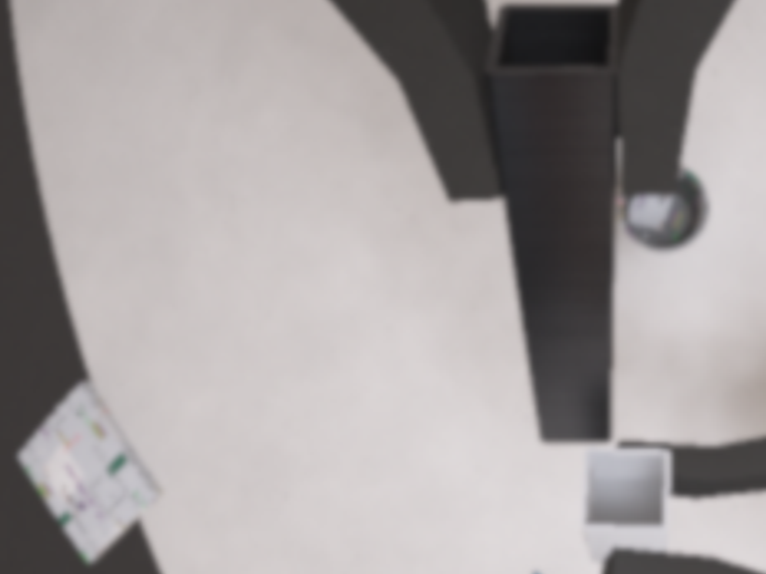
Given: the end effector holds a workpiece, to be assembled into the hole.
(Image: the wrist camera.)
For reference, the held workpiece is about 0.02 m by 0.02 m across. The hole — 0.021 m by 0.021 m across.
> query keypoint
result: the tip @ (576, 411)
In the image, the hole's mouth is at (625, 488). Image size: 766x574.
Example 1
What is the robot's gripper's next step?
Tilt the workpiece's back end 4.0 degrees left and 2.3 degrees to the near side, pivoting on its tip. Turn it 2.6 degrees clockwise, as seen from its back end. Move the workpiece 9.7 mm right and 24.1 mm to the near side. Then push it straight in.
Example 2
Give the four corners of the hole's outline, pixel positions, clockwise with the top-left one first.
(589, 452), (665, 454), (663, 526), (584, 524)
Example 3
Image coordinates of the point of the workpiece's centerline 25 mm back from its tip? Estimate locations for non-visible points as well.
(573, 364)
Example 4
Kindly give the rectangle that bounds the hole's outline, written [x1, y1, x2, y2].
[584, 452, 665, 526]
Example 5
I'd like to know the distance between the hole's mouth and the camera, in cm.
21.9 cm
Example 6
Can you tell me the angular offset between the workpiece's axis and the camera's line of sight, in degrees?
28.6
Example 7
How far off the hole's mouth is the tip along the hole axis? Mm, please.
Can't tell exactly from this far: roughly 0 to 20 mm. A closer look would settle it.
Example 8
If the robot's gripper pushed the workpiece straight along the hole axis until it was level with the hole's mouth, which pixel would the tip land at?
(577, 416)
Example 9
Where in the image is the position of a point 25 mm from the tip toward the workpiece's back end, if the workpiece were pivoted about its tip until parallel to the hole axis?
(567, 368)
